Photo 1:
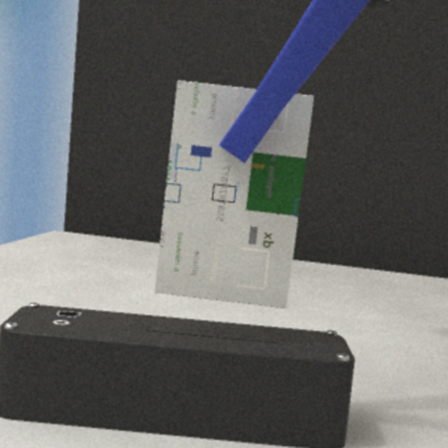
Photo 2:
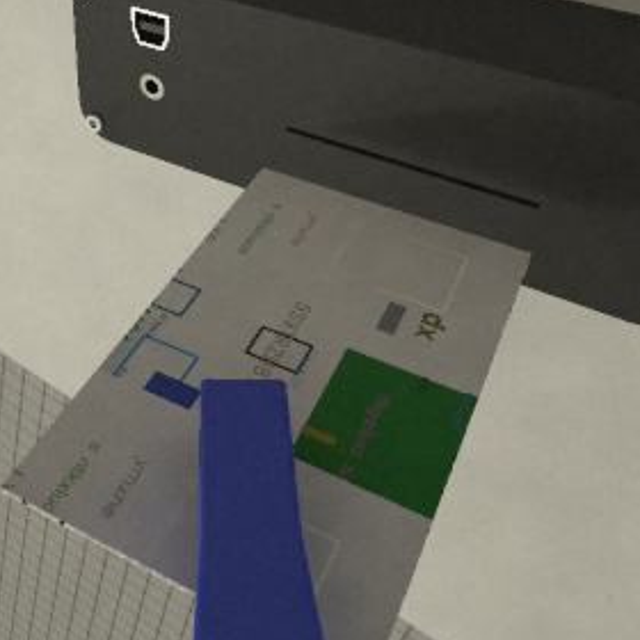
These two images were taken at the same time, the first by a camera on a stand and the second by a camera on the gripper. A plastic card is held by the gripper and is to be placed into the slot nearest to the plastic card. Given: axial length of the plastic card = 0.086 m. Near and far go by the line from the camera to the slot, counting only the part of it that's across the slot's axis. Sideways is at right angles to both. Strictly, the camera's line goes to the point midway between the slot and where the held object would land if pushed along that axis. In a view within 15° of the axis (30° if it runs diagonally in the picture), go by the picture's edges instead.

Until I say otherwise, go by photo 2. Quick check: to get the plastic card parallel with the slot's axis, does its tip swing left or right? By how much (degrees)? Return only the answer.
right, 1°
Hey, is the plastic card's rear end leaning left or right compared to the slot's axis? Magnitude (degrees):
right, 1°
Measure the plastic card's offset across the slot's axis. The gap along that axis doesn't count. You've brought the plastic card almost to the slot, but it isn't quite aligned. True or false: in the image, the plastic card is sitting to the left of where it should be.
False
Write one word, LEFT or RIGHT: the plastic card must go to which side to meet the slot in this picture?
LEFT
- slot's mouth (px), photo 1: [211, 336]
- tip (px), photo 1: [220, 300]
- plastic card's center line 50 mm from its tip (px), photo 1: [234, 178]
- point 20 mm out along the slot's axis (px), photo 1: [215, 289]
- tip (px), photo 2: [389, 209]
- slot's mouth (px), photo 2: [404, 165]
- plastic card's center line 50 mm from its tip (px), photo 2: [283, 386]
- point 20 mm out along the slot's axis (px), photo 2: [369, 217]
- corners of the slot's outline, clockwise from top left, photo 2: [290, 127], [534, 202], [533, 207], [289, 132]
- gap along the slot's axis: 15 mm
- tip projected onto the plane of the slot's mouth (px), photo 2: [415, 168]
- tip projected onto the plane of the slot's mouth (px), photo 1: [216, 337]
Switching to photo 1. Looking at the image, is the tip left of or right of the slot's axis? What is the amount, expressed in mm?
right, 2 mm
